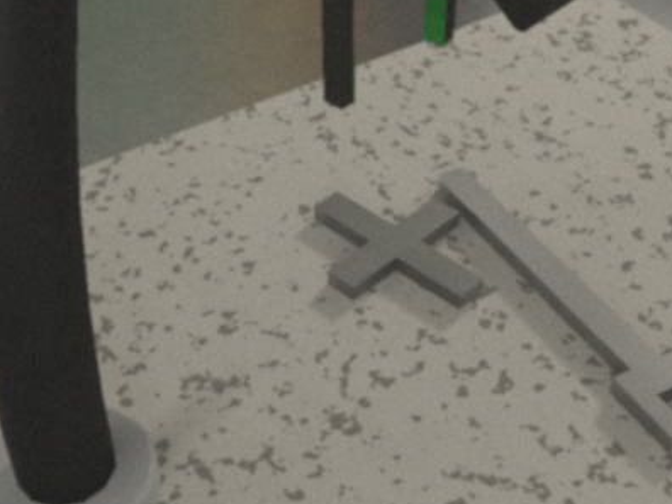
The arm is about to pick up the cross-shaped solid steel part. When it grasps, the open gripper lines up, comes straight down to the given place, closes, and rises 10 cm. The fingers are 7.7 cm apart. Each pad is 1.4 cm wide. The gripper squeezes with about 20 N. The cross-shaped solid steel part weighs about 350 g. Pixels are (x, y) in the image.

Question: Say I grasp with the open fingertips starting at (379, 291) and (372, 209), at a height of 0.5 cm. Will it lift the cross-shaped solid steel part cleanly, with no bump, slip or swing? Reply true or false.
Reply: true
